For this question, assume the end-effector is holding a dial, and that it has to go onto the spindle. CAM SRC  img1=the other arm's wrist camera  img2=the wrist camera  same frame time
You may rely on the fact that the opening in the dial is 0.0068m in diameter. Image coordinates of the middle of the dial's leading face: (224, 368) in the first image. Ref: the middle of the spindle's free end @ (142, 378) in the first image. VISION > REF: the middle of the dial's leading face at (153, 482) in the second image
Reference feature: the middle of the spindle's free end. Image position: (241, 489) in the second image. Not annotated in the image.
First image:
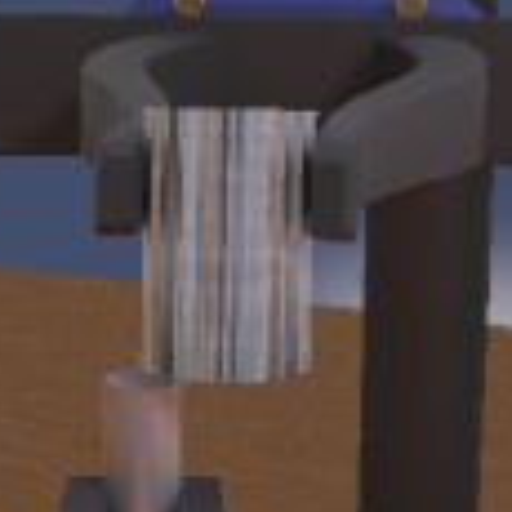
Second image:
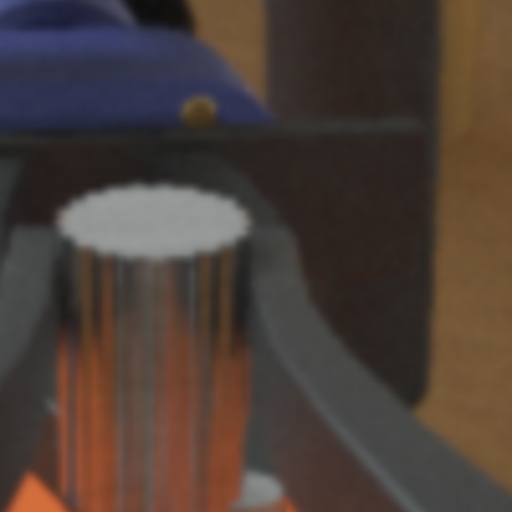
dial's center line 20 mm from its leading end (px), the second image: (153, 244)

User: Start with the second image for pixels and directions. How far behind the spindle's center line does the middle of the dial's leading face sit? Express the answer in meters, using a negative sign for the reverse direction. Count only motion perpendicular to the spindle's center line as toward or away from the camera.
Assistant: -0.0012
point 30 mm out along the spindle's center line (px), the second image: (246, 114)
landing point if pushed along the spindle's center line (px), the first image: (223, 378)
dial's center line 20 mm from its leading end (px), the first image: (230, 132)
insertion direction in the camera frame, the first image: [0.00, 0.96, 0.27]
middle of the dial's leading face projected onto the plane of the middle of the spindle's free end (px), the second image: (153, 494)
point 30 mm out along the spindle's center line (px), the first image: (142, 21)

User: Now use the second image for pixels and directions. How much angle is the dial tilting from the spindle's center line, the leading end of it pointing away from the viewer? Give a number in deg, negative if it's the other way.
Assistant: 6.5
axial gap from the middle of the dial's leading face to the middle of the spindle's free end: 0.0010 m
